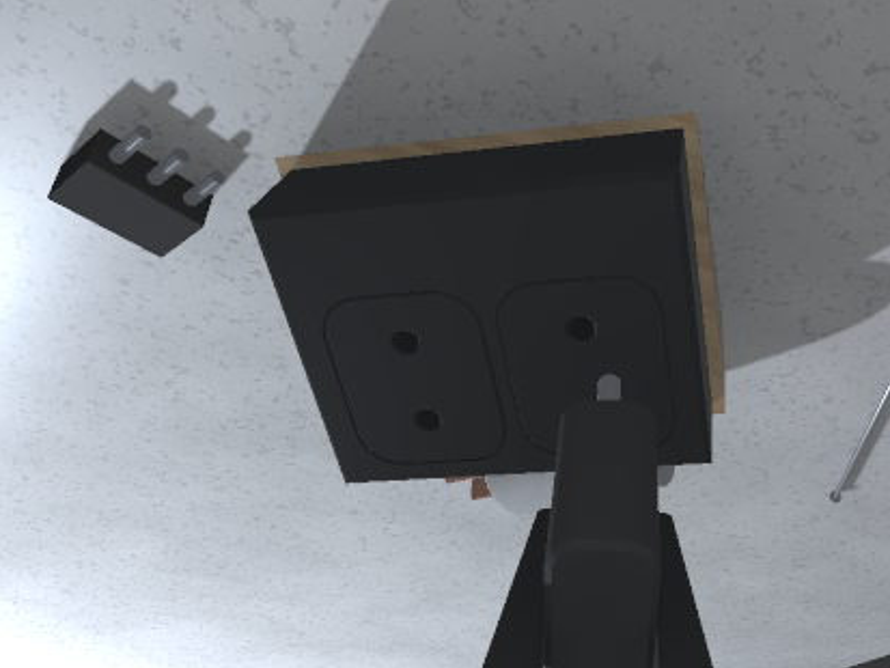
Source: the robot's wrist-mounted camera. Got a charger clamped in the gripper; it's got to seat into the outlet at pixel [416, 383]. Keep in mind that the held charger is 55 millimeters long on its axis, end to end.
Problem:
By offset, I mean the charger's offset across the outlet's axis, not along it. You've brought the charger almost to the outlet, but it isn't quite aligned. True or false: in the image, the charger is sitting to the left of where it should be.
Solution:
False

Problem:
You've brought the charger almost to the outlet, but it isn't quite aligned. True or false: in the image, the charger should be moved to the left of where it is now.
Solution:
True

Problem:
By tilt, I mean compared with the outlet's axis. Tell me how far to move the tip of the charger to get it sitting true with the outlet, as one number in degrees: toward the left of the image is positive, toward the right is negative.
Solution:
-4°

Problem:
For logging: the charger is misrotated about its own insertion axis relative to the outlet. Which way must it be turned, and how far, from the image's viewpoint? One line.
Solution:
counterclockwise 10 degrees

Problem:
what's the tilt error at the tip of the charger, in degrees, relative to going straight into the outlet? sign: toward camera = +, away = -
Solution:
-2°

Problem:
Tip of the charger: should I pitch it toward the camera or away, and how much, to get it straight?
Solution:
Toward, 2°

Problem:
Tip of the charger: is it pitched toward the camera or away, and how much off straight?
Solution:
Away, 2°
